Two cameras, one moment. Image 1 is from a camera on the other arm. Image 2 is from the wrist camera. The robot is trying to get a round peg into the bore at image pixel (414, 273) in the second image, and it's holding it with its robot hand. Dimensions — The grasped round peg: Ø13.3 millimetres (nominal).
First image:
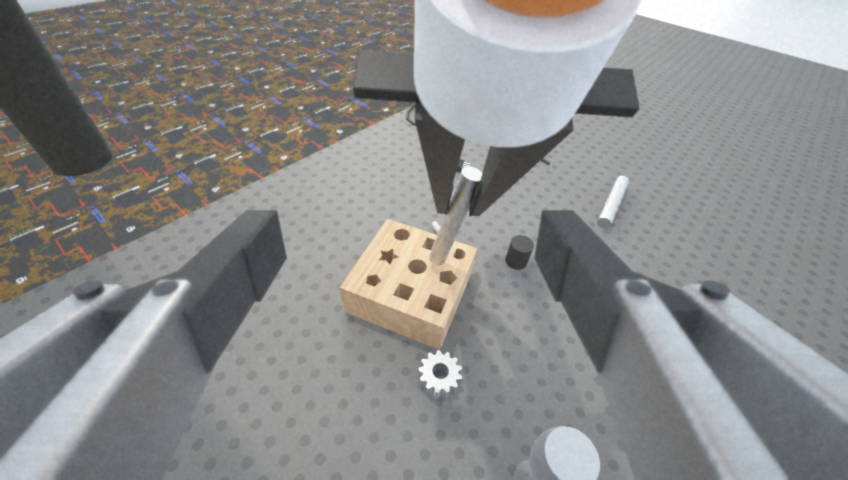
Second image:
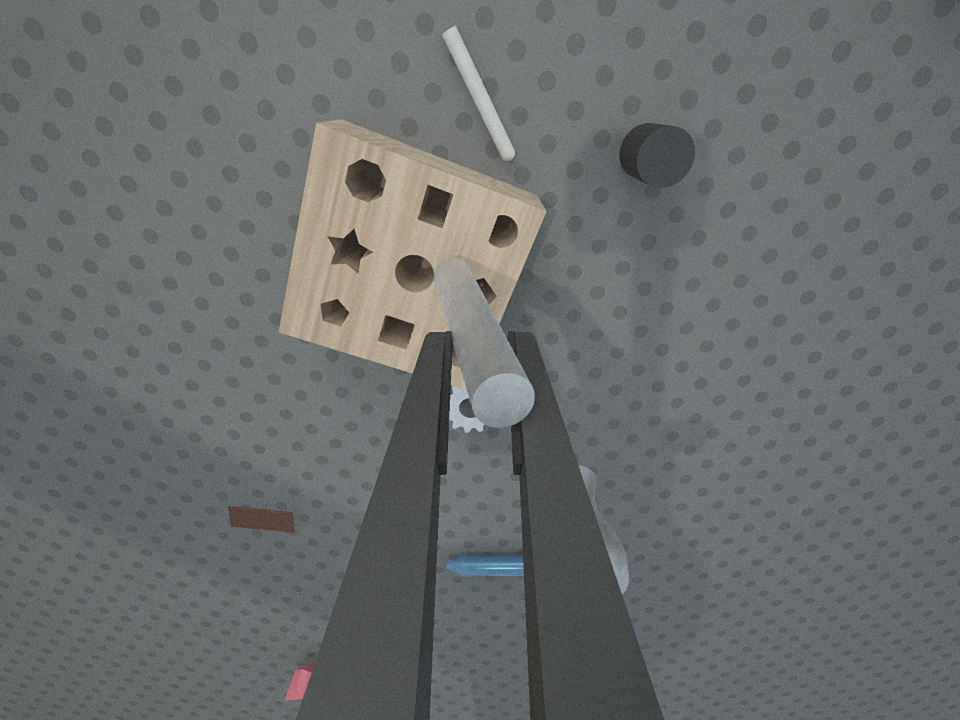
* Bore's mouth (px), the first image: (417, 266)
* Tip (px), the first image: (437, 258)
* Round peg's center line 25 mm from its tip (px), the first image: (446, 236)
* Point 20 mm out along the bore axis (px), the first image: (418, 249)
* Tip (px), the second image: (452, 275)
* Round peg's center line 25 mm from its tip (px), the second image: (462, 301)
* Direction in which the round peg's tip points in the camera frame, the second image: [-0.18, -0.47, 0.87]
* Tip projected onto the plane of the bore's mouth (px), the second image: (453, 268)
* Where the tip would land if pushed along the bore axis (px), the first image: (436, 265)
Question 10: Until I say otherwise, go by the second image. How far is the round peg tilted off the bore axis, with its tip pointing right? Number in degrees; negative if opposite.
-10
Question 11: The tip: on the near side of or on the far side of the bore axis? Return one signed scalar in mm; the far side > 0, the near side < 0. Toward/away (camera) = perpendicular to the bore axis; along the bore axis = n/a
-6.4
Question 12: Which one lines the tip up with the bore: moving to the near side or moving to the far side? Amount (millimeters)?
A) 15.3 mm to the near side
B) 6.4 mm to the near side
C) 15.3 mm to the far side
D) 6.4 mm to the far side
D
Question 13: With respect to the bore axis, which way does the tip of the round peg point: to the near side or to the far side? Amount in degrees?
3° to the far side
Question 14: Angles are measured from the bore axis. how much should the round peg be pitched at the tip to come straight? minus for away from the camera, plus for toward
+3°
